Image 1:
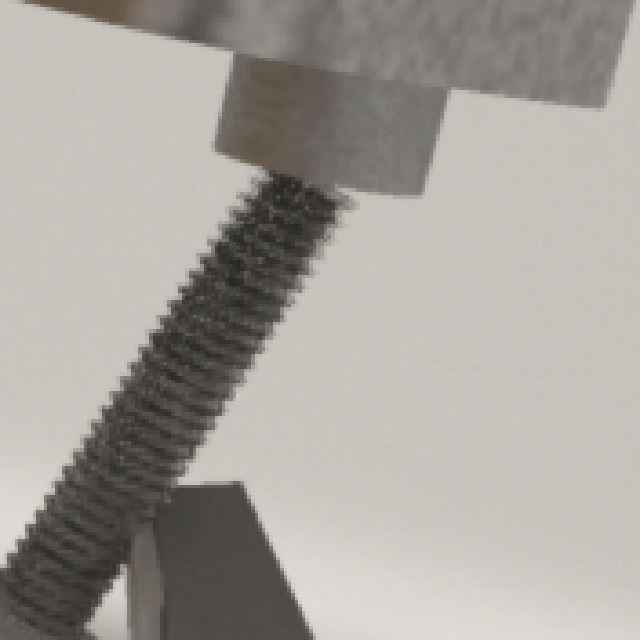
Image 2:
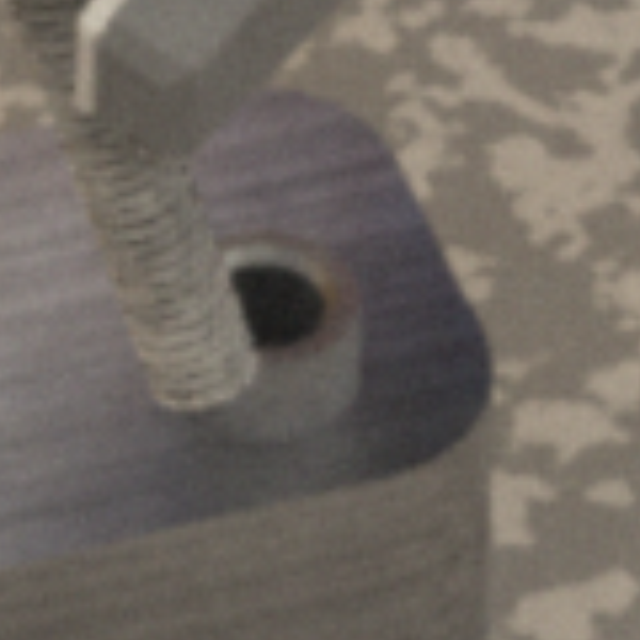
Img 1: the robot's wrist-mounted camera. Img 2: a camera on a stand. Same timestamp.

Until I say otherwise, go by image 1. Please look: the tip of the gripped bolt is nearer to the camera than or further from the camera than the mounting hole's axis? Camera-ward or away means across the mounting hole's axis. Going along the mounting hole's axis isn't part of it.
Further
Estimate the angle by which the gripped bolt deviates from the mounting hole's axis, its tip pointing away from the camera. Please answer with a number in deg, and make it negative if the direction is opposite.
4.4
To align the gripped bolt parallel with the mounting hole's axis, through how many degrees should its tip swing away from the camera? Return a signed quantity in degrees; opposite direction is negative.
-4.4
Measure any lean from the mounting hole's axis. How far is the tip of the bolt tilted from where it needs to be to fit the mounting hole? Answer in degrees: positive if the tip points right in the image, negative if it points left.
+19.2°
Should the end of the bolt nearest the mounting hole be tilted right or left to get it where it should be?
left
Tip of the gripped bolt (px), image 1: (313, 175)
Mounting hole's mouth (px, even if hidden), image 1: (317, 171)
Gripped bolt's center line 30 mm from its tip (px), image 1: (84, 533)
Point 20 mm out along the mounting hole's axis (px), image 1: (245, 465)
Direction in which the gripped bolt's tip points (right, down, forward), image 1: [0.52, -0.82, -0.23]
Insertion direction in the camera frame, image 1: [0.20, -0.94, -0.29]
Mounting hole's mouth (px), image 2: (262, 297)
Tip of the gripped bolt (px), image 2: (207, 377)
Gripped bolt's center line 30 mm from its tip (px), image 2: (76, 19)
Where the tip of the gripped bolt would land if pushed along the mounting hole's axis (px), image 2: (207, 391)
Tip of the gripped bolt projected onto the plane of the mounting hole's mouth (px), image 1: (318, 155)
